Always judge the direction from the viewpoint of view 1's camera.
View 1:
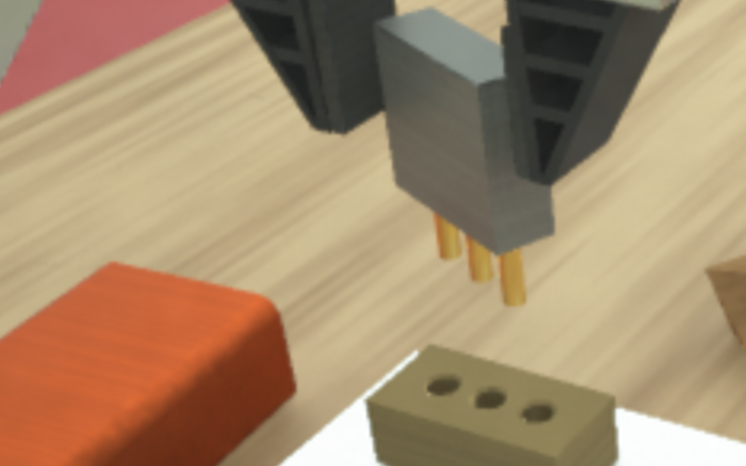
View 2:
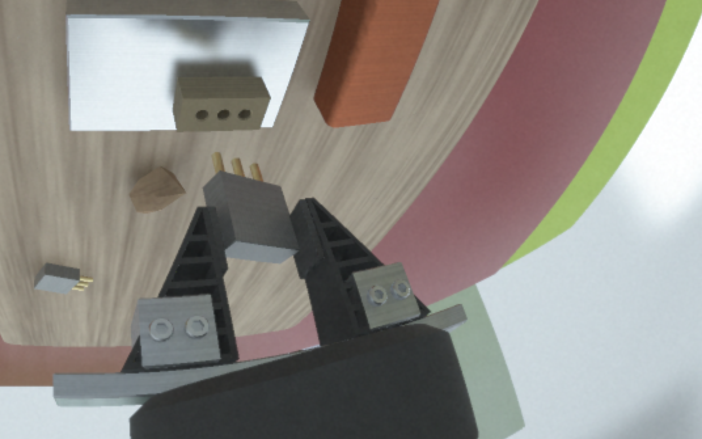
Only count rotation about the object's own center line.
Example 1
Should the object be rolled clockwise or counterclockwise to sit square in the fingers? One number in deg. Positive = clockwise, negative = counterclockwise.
-23
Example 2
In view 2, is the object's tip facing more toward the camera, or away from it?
away
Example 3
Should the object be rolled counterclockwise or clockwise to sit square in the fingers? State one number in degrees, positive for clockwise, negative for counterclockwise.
-23
